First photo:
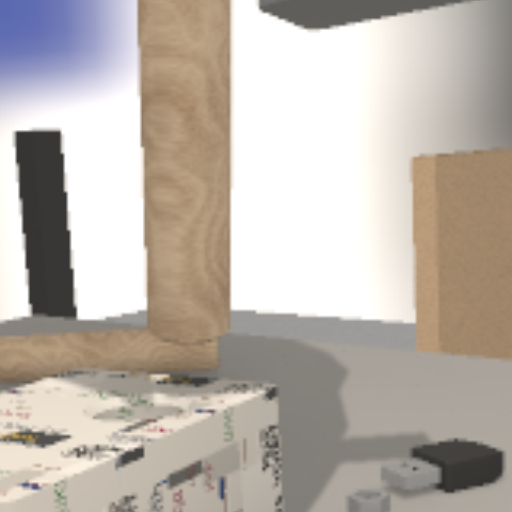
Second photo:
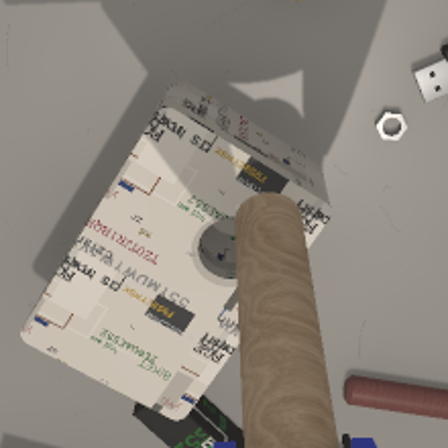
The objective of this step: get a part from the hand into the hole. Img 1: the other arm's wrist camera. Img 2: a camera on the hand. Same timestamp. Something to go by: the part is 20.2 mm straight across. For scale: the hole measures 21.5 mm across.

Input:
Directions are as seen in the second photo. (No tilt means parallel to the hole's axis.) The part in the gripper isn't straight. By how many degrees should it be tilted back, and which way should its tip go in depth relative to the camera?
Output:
13°, tip away from the camera
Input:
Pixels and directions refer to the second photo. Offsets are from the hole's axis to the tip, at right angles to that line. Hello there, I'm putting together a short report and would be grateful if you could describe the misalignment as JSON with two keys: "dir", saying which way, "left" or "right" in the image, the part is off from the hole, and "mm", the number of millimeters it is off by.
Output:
{"dir": "right", "mm": 11}
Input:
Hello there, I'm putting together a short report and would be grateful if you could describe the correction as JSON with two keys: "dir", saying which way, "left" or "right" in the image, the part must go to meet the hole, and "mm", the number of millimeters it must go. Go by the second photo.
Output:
{"dir": "left", "mm": 11}
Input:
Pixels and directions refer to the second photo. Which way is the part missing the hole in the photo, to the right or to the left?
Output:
It's missing it to the right.
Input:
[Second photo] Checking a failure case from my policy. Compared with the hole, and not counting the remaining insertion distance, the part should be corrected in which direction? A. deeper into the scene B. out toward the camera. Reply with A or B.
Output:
A
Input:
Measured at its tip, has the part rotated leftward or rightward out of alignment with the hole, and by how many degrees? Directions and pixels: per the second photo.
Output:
Leftward, 4°
